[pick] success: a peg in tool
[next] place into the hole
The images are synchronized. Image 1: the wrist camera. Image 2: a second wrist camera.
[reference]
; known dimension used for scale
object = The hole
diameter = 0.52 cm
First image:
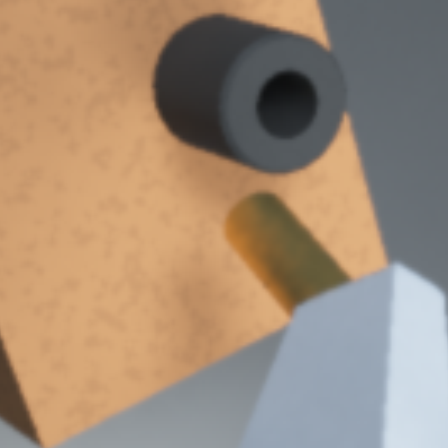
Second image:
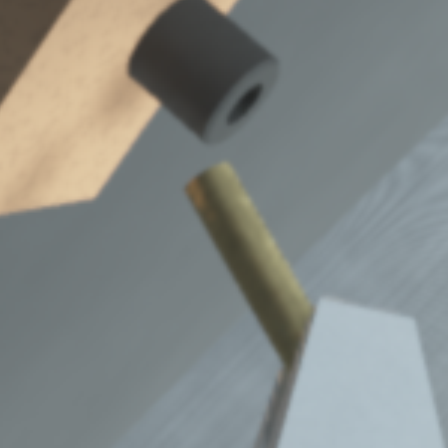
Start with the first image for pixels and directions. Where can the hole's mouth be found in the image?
[287, 104]
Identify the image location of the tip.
[255, 221]
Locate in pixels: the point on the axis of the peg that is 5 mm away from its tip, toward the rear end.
[286, 257]
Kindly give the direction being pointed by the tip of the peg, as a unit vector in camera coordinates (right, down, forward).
[-0.58, -0.51, 0.63]
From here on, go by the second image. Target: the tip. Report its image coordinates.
[207, 178]
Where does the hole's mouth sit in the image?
[244, 104]
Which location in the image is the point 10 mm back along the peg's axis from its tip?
[260, 270]
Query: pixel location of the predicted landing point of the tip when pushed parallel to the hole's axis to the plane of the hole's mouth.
[182, 155]
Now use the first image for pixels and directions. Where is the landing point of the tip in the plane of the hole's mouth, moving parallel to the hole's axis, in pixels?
[233, 212]
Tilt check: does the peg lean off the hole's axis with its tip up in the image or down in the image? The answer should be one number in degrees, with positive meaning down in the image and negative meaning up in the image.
-18
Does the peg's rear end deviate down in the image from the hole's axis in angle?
Yes
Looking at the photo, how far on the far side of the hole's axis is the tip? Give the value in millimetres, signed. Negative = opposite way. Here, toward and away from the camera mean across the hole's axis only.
-1
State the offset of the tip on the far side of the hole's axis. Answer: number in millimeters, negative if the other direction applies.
-1
